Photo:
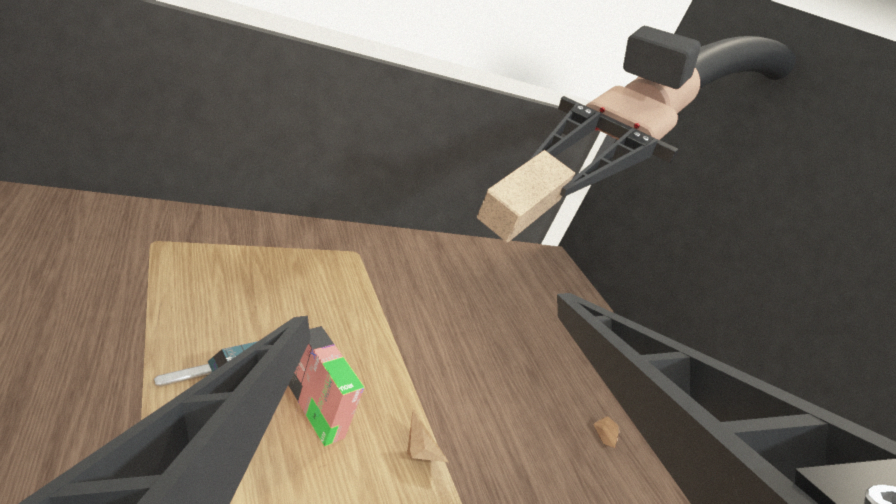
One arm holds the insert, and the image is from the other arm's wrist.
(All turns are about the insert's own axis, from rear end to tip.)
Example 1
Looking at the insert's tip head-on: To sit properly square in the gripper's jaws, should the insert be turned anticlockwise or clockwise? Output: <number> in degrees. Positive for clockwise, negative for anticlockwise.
-9.9

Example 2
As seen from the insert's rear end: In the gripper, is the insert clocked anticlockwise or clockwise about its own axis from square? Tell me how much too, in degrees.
anticlockwise, 9.9 degrees
